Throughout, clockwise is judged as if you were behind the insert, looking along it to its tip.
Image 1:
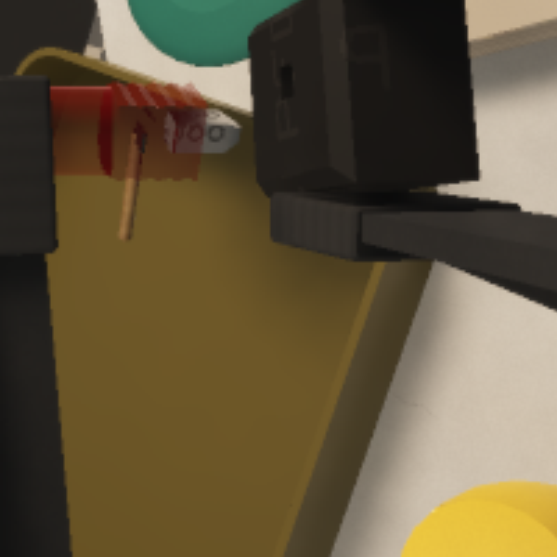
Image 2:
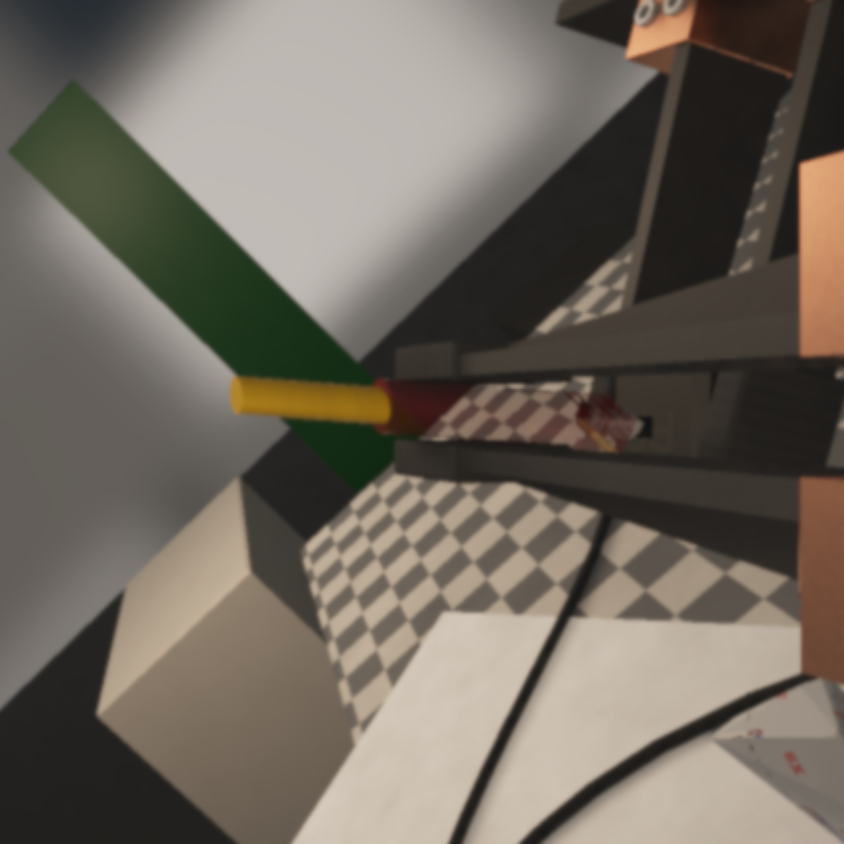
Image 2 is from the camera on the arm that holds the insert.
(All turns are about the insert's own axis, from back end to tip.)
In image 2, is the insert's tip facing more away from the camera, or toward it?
away
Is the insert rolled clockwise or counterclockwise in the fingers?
clockwise
